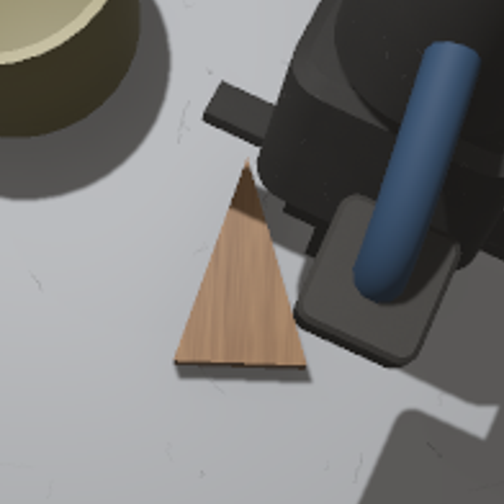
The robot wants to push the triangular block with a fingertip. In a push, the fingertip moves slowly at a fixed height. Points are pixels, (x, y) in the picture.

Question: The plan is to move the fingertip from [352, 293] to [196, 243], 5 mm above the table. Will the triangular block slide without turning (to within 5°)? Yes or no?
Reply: No
